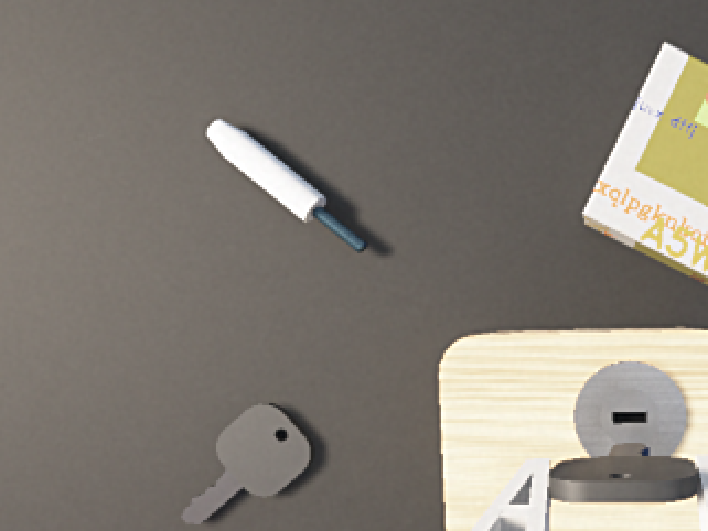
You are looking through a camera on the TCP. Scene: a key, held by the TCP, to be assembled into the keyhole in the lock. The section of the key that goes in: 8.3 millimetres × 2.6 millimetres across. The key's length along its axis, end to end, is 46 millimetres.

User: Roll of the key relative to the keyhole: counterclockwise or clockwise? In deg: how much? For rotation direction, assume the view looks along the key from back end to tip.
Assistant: 0°
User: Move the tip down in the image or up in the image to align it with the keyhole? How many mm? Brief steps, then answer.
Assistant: Tip at (633, 448), keyhole at (629, 417)
Gap along the axis ≈ 28.3 mm
Pushed straight in, it lands at (629, 430)
Its miss has a component of 13.1 px down in the image
Scale that way ≈ 4.03 px/mm
Offset = 13.1 / 4.03 = 3.3 mm
So: 3.3 mm up
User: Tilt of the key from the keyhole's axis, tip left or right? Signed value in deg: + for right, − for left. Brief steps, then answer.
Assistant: Tip at (633, 448)
30 mm back along its center line: (625, 474)
If it were straight, that would be at (640, 475)
The difference has a component of 15.3 px left
At about 5.66 px/mm, that's 15.3 / 5.66 = 2.7 mm
Its back end leans asin(2.7 / 30) = 5° that way, so its tip points right
So: 5
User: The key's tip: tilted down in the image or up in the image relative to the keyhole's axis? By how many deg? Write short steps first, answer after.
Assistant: Tip at (633, 448)
30 mm back along its center line: (625, 474)
If it were straight, that would be at (640, 475)
The difference has a component of 1.1 px up in the image
At about 5.58 px/mm, that's 1.1 / 5.58 = 0.2 mm
Its back end leans asin(0.2 / 30) = 0° that way
So: 0°
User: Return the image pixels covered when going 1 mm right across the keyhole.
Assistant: 4.1
